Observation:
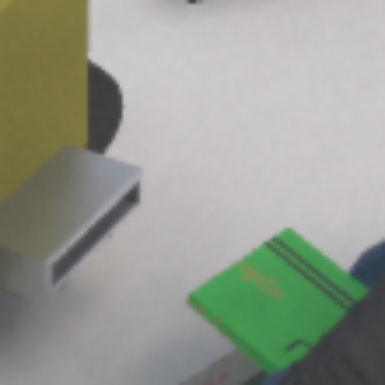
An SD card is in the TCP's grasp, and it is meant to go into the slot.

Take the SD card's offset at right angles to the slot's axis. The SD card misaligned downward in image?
No
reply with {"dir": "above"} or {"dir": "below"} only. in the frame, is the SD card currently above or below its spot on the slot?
{"dir": "above"}
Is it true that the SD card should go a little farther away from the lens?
No
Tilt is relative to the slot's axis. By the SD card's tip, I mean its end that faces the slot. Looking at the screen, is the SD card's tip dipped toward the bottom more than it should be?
No
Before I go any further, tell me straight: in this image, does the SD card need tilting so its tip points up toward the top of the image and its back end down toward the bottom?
No
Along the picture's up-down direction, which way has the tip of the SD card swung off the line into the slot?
Upward
